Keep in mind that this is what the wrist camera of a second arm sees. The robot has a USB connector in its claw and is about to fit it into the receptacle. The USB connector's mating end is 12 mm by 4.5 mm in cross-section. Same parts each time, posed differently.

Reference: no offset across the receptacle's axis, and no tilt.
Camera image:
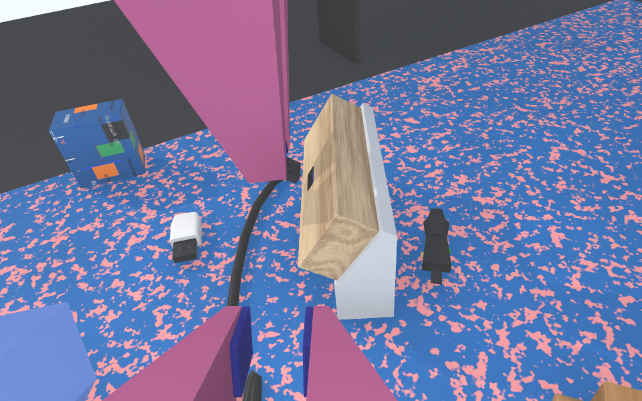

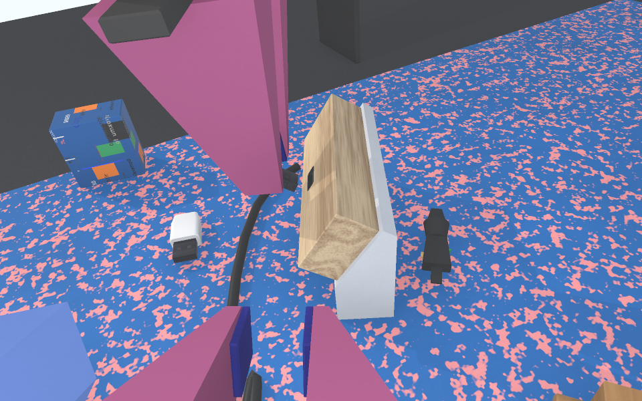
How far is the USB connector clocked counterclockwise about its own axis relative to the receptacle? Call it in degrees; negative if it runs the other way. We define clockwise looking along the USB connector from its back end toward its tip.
13
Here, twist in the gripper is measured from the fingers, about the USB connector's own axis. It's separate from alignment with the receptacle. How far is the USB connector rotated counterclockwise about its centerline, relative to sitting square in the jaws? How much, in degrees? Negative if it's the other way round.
19
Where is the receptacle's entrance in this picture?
(310, 178)

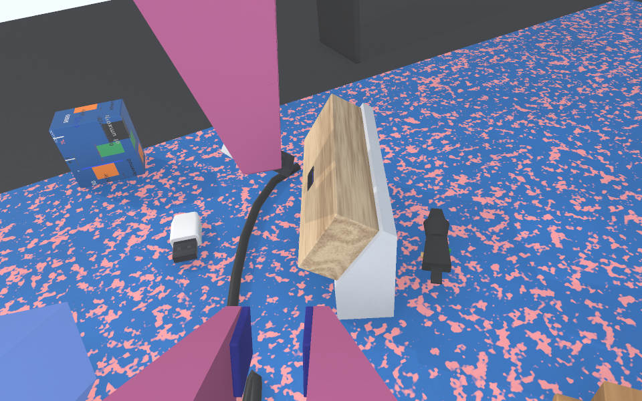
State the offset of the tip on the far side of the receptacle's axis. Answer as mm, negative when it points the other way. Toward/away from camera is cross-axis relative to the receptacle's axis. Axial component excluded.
-1.0
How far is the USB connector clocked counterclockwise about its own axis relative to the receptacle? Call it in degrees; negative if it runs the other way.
-1
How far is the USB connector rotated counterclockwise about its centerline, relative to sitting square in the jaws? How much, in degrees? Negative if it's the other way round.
-7
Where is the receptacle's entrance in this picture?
(310, 178)

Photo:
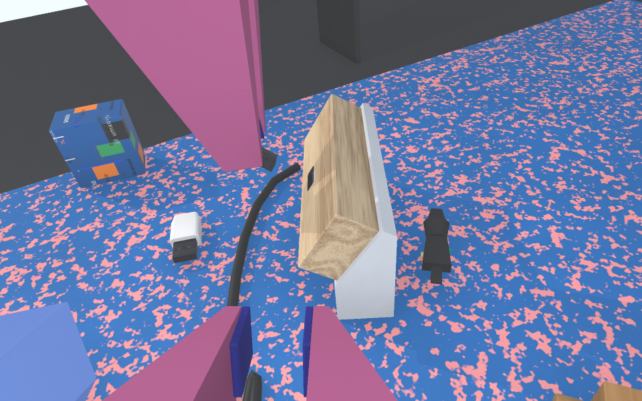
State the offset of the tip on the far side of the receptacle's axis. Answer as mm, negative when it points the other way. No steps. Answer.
0.0
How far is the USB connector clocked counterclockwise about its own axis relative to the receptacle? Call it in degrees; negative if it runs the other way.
11
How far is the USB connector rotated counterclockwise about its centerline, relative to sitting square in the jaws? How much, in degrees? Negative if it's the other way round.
11
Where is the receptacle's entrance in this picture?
(310, 178)

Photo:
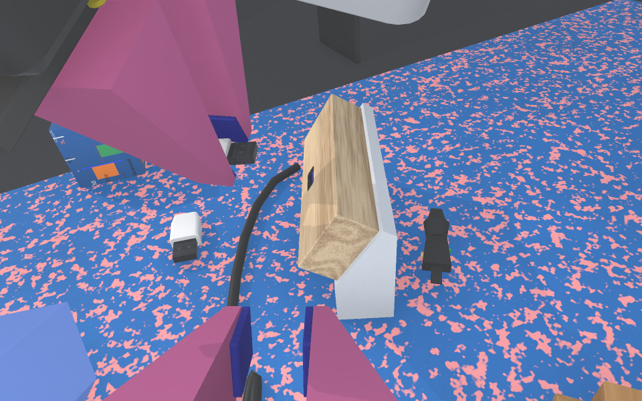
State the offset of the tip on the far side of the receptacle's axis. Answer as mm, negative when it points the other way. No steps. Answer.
-0.8
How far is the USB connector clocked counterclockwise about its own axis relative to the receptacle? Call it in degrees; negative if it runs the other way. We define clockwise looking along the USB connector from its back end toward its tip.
-1
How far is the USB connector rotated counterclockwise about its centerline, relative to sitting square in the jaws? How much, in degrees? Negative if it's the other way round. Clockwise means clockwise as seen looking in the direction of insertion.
23
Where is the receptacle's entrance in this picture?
(310, 178)
